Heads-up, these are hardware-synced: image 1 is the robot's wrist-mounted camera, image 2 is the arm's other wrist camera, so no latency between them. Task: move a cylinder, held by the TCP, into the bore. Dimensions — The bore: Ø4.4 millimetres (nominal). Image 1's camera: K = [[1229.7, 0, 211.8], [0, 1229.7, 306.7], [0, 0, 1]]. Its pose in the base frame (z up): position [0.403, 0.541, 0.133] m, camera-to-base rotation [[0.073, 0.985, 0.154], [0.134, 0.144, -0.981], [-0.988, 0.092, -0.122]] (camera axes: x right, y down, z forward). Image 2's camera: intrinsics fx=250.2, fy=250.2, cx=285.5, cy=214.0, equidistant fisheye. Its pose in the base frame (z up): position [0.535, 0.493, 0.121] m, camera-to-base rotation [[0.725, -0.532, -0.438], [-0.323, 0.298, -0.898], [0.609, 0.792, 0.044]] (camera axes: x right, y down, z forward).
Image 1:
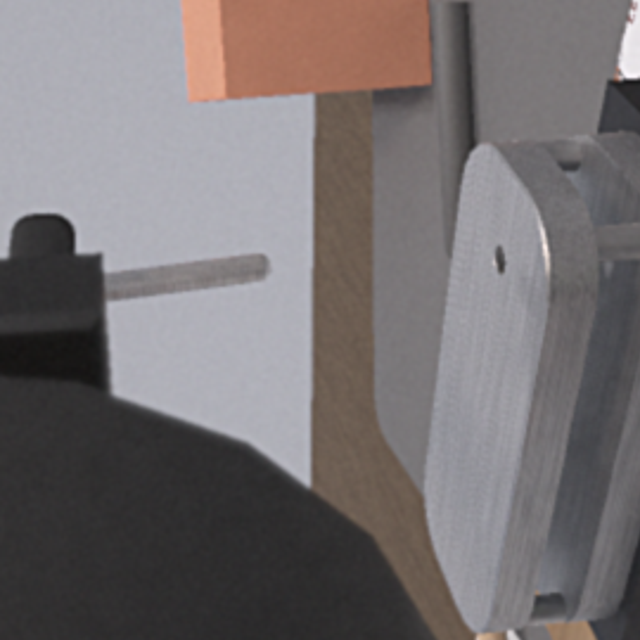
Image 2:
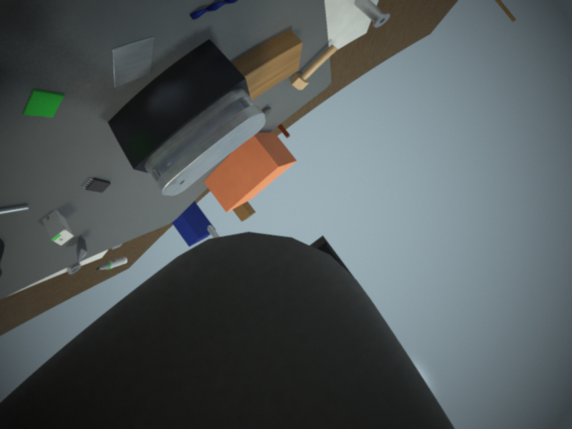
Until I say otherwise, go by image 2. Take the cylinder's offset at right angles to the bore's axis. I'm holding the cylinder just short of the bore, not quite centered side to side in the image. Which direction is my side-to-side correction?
Rightward.

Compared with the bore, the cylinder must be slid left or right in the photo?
Right

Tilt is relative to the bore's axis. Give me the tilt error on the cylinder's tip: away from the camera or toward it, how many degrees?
Away from the camera, 5.2°

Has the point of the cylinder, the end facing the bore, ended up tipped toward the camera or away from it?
Away from it
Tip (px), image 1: (270, 265)
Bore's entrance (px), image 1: (499, 260)
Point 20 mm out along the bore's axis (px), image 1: (368, 272)
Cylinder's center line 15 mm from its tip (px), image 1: (168, 279)
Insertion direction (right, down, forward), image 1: [0.99, -0.09, 0.12]
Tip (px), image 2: (208, 225)
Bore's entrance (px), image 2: (182, 182)
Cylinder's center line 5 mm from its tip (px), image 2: (212, 231)
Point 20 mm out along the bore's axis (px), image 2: (198, 205)
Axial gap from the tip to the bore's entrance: 35 mm
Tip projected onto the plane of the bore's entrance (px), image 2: (179, 185)
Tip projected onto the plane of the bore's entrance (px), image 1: (502, 245)
